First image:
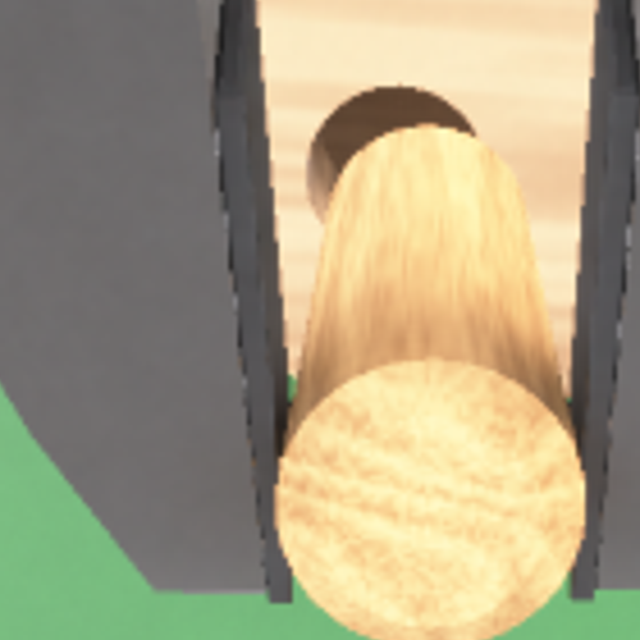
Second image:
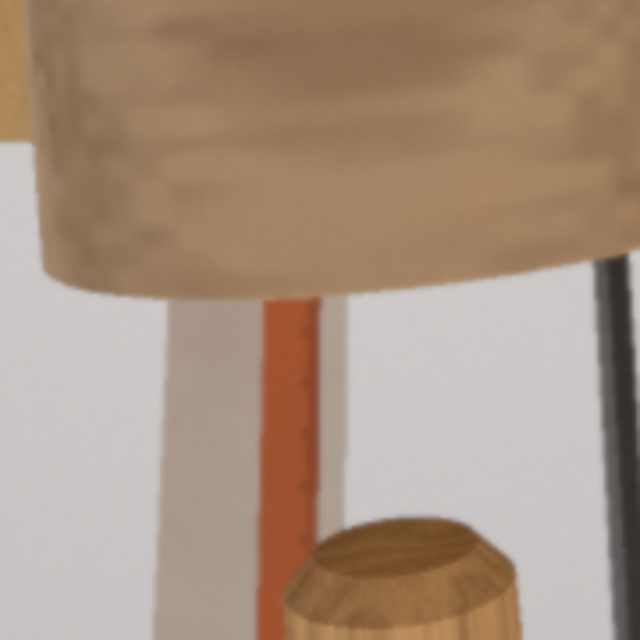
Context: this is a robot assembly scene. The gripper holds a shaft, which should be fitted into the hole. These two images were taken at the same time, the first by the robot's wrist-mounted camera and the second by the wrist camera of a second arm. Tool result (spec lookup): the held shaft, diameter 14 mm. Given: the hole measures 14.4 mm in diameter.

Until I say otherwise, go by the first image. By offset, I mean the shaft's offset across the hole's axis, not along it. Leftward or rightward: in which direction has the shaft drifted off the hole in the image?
Rightward
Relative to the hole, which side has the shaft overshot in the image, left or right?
Right
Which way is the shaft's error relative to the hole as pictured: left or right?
Right
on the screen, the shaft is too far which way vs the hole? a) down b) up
b
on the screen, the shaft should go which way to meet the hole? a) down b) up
a
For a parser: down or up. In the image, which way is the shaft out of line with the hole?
up
